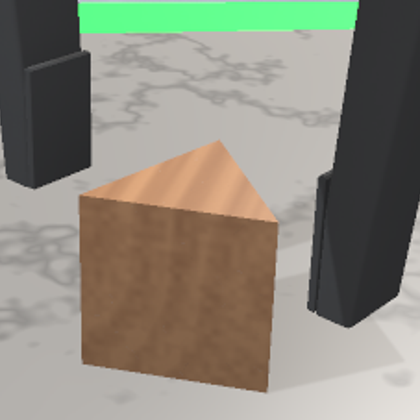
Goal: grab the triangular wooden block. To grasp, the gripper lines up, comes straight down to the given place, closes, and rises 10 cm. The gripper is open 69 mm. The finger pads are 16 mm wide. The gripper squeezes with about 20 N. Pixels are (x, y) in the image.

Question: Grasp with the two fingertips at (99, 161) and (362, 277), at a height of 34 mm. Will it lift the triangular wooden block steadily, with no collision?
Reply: Yes
